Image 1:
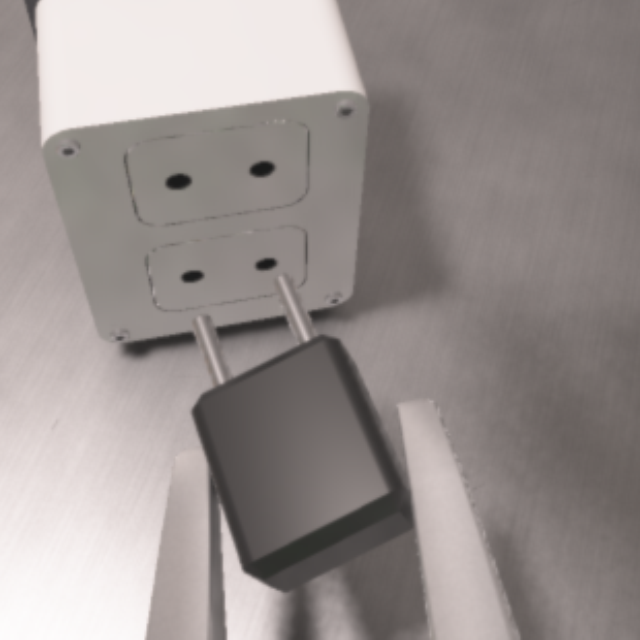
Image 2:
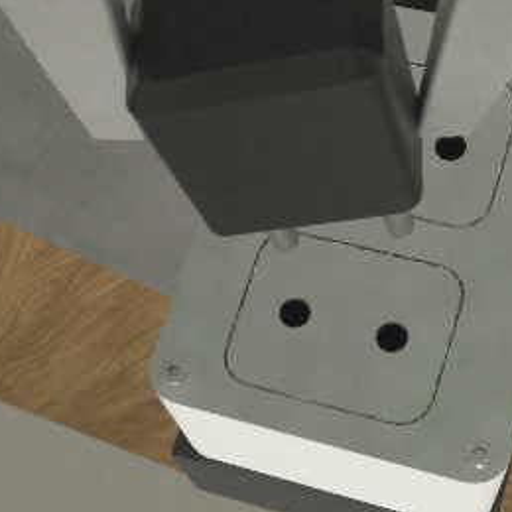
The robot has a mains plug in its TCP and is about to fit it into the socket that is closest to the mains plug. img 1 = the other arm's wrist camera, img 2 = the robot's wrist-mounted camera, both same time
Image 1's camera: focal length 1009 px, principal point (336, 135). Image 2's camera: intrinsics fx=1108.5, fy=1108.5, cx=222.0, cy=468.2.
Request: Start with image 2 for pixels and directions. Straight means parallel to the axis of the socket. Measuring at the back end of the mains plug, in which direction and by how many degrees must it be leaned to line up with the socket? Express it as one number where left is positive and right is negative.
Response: -9.2°
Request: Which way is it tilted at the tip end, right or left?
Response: right
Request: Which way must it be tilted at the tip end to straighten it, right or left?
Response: left
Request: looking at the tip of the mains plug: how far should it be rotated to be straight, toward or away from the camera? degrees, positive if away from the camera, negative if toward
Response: +3.2°
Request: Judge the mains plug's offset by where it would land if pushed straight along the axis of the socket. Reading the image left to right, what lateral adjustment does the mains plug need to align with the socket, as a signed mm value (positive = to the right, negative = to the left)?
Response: -1.8 mm
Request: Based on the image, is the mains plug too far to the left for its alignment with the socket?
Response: No
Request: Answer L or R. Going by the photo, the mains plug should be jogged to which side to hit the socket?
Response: L
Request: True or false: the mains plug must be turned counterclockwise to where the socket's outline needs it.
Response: False
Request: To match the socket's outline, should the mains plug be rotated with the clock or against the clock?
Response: with
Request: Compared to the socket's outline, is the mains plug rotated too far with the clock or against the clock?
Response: against
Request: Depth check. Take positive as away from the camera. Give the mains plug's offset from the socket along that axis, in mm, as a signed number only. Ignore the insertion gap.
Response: +4.0
